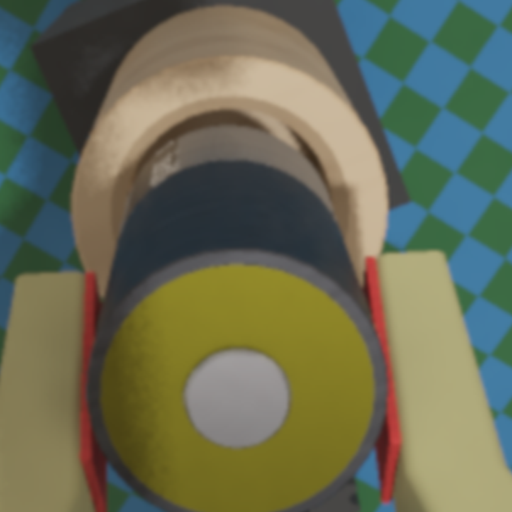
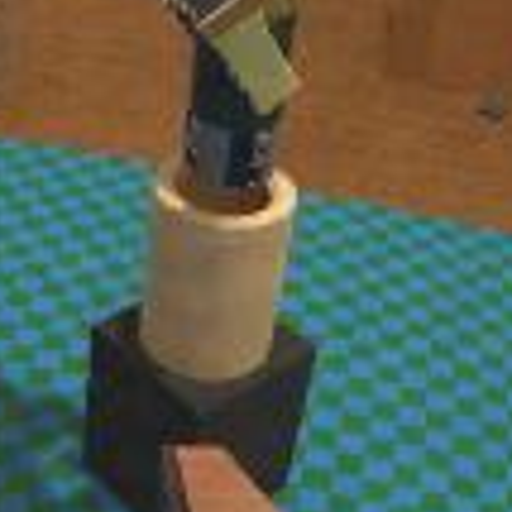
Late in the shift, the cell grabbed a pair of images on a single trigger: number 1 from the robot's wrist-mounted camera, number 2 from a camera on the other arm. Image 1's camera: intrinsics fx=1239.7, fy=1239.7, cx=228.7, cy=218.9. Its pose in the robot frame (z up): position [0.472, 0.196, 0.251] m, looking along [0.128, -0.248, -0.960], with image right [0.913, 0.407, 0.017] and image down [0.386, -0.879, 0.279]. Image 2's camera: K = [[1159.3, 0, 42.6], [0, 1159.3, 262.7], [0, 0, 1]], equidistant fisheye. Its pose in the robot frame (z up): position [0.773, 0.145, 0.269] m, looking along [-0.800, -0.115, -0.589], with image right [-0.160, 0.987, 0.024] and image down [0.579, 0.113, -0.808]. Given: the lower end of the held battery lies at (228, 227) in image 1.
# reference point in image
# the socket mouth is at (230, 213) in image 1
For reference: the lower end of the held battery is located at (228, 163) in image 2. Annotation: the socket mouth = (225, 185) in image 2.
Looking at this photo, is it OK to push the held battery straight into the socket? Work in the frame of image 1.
Yes. It's lined up and straight, so slide it straight in.
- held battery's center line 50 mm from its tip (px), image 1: (237, 394)
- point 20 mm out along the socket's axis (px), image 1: (233, 262)
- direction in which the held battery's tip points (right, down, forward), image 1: [-0.02, -0.28, 0.96]
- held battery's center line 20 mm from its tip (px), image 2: (236, 100)
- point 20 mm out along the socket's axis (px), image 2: (233, 124)
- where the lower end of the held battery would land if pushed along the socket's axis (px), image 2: (225, 184)
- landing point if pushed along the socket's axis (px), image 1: (227, 212)
